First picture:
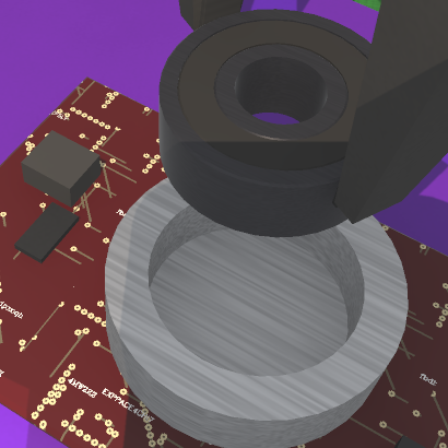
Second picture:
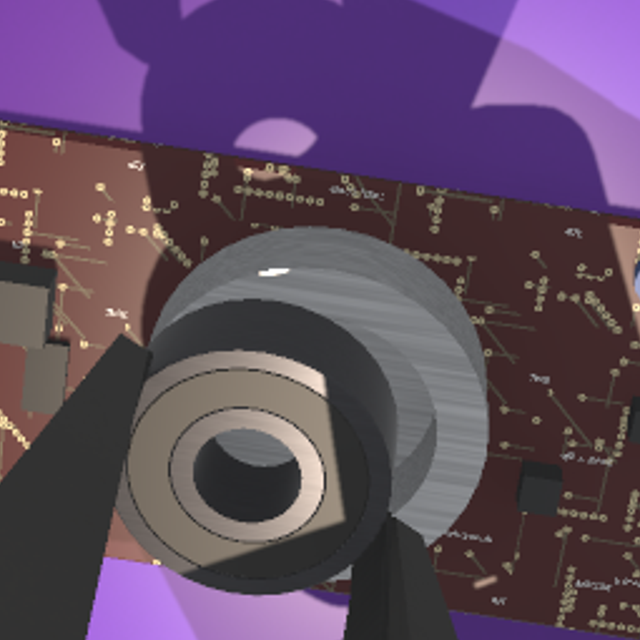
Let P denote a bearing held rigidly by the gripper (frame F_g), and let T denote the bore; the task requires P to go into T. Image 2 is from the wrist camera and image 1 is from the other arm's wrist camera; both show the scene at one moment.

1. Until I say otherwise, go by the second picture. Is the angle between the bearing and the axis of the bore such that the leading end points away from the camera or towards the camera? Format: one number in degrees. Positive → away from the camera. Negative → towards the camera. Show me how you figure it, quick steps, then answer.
Leading end at (261, 421)
10 mm back along its center line: (248, 470)
If it were straight, that would be at (251, 468)
The difference has a component of 1.9 px away from the camera
At about 7.65 px/mm, that's 1.9 / 7.65 = 0.2 mm
Its tail end leans asin(0.2 / 10) = 1° that way, so its leading end points towards the camera
Answer: -1
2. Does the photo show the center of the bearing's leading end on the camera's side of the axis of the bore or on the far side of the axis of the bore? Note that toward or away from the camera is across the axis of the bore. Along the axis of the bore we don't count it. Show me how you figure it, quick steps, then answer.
The second picture: leading end at (261, 421), bore at (309, 429)
The first picture: leading end at (271, 144), bore at (256, 276)
Let g be the gap along the axis, d the offset away from the second picture's camera, and s the offset to the right in the second picture
s ≈ -6.1 mm
In the second picture it looks -0.2 mm out along the axis: 0.53 g + 0.85 d + 0.02 s = -0.2
In the first picture it looks 19.1 mm out along the axis: 0.54 g - 0.81 d - 0.24 s = 19.1
Solving: g = 16.8 mm, d = -10.6 mm
Answer: Camera's side
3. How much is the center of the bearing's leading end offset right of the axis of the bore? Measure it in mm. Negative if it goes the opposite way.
-6.1
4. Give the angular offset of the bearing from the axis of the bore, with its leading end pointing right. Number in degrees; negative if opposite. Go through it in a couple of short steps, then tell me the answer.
Leading end at (261, 421)
10 mm back along its center line: (248, 470)
If it were straight, that would be at (251, 468)
The difference has a component of 3.0 px left
At about 8.85 px/mm, that's 3.0 / 8.85 = 0.3 mm
Its tail end leans asin(0.3 / 10) = 2° that way, so its leading end points right
Answer: 2
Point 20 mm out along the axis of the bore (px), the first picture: (277, 198)
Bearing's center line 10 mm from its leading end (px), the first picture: (279, 95)
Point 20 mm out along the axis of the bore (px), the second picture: (296, 520)
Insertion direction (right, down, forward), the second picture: [0.05, -0.31, 0.95]
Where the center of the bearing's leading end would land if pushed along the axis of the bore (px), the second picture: (274, 350)
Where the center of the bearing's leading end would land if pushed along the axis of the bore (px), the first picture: (255, 212)
